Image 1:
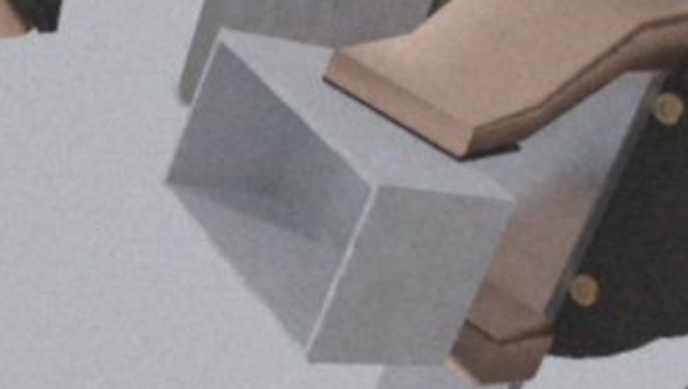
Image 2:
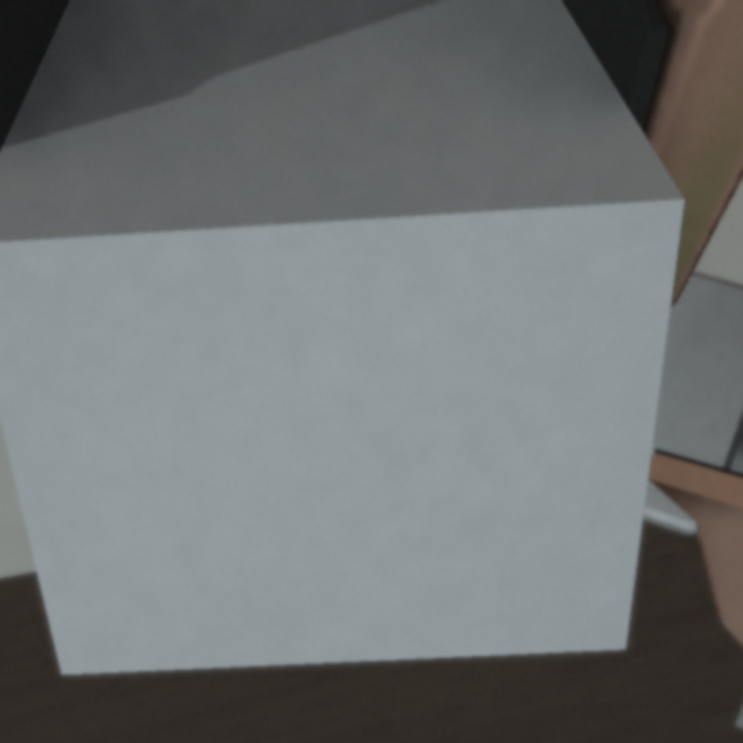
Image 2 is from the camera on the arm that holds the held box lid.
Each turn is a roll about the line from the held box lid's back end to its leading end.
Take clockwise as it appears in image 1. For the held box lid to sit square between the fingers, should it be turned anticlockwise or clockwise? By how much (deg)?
0.0 degrees

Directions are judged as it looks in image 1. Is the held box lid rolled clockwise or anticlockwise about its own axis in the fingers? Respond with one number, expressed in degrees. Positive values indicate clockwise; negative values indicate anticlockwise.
0.0

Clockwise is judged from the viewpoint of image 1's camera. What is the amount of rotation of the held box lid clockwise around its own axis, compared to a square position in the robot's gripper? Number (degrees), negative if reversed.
0.0

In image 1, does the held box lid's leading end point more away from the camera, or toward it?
Toward
